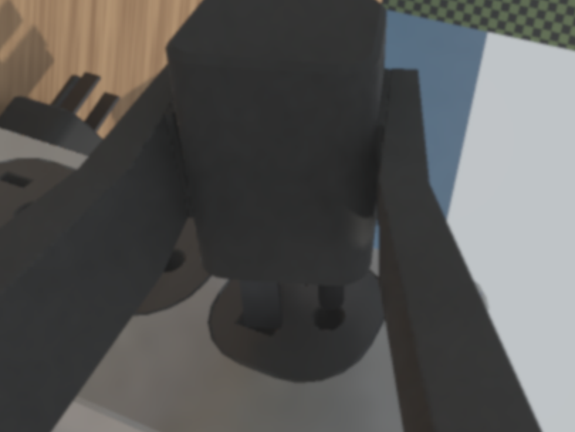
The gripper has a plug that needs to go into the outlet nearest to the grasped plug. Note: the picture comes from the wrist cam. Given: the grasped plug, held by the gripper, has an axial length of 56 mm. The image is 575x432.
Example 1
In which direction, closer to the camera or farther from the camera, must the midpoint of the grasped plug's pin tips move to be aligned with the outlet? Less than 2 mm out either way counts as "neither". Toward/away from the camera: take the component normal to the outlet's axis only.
neither

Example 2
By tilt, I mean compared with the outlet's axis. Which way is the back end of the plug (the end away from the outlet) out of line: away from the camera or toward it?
Away from the camera

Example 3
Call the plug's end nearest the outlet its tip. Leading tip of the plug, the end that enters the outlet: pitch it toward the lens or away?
Away

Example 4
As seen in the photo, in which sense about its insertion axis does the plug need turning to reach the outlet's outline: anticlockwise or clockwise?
clockwise

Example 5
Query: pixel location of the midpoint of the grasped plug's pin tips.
(299, 299)

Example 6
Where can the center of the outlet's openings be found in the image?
(300, 306)

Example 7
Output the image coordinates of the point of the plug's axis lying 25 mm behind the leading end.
(294, 194)

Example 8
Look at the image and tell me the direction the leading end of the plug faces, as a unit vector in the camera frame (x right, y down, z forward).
[-0.08, 0.83, 0.55]

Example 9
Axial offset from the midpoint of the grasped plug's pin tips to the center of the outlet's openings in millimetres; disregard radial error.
2 mm

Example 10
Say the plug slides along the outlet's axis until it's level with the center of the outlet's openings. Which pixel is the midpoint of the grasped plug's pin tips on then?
(300, 307)

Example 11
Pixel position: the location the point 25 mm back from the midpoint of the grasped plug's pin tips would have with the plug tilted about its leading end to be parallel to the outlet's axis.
(290, 199)
